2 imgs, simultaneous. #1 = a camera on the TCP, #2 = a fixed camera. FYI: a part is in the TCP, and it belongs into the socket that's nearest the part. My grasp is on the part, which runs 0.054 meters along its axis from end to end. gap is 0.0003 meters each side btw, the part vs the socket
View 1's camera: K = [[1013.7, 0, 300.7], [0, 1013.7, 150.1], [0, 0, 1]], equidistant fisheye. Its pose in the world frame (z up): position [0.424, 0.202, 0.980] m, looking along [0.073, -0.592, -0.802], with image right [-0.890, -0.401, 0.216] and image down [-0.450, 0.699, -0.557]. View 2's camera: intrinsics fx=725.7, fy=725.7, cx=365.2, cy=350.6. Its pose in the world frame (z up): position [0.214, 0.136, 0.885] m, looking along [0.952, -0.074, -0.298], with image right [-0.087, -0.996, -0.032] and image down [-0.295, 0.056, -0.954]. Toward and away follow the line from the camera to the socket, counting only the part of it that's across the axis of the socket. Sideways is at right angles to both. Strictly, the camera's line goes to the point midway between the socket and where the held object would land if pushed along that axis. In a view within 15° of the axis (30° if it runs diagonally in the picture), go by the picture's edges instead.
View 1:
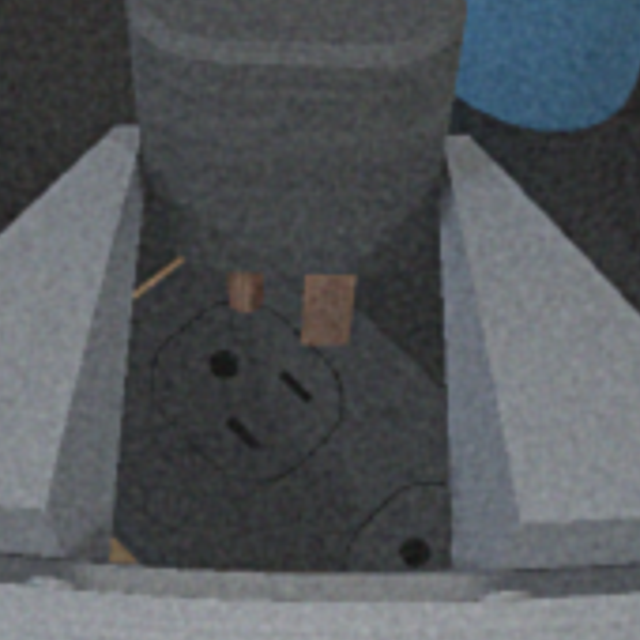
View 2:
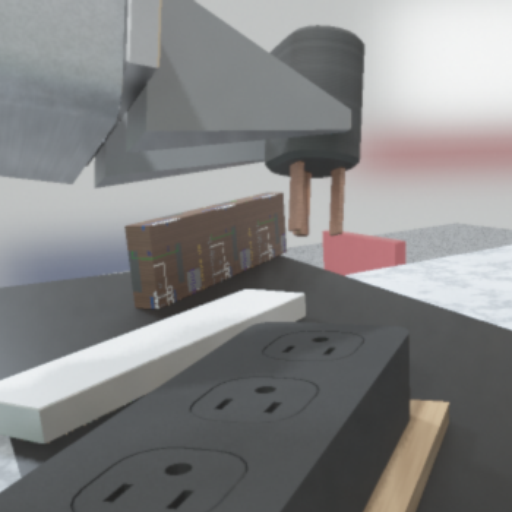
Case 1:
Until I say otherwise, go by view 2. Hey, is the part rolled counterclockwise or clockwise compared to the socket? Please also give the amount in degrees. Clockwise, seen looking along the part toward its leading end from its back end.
Counterclockwise, 42°
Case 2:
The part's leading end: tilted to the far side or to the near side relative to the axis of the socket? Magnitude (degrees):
Near side, 14°
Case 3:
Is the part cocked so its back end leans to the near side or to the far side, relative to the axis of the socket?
Far side
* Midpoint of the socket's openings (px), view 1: (248, 388)
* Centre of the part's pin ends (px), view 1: (288, 302)
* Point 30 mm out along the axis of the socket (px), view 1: (284, 314)
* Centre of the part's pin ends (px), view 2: (308, 234)
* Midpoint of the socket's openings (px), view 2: (314, 345)
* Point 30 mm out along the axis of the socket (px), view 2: (309, 246)
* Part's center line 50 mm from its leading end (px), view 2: (315, 59)
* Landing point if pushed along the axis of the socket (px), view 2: (314, 344)
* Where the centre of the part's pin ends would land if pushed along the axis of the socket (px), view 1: (247, 387)
